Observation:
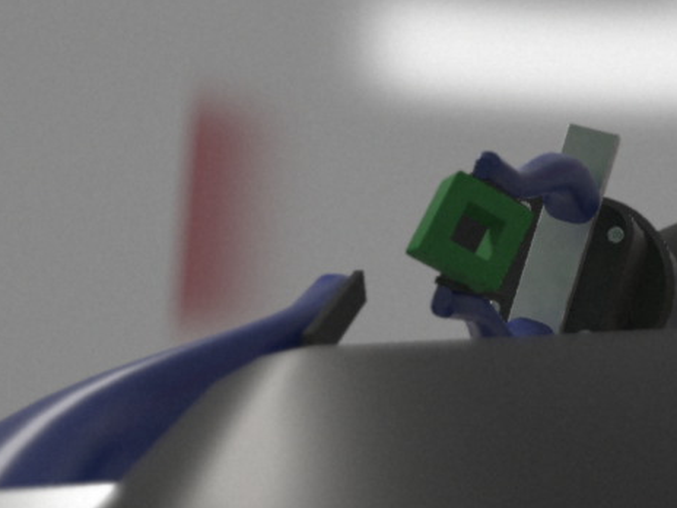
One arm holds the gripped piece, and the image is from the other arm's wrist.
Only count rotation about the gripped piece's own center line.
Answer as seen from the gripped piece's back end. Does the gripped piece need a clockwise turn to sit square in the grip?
yes
